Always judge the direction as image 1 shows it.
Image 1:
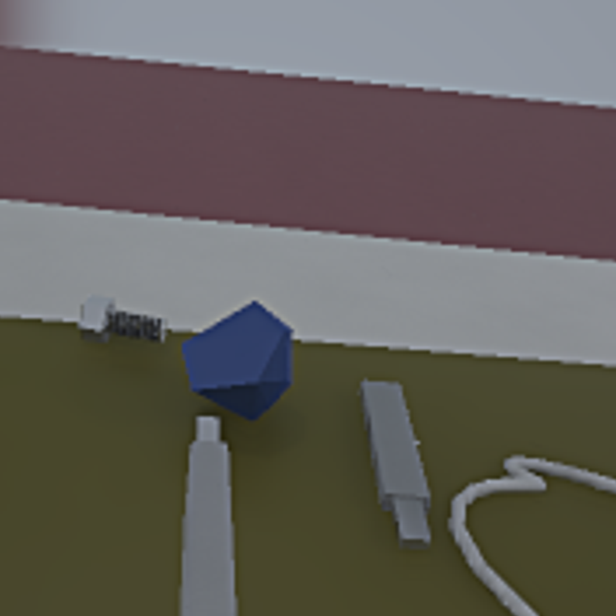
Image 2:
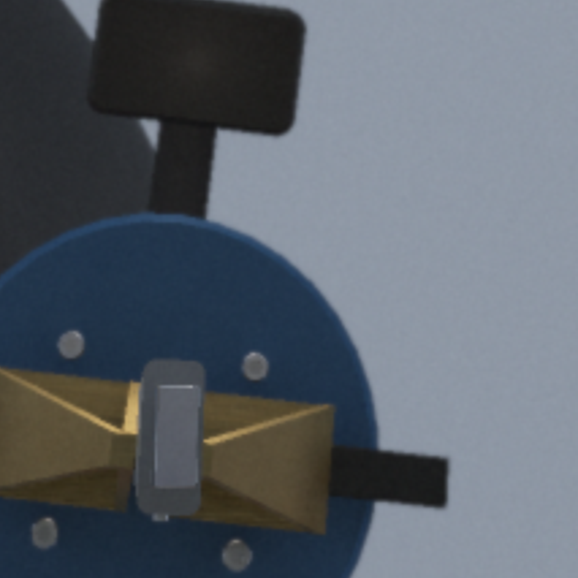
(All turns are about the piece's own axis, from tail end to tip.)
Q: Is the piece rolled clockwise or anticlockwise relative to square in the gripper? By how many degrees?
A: clockwise, 4.5°
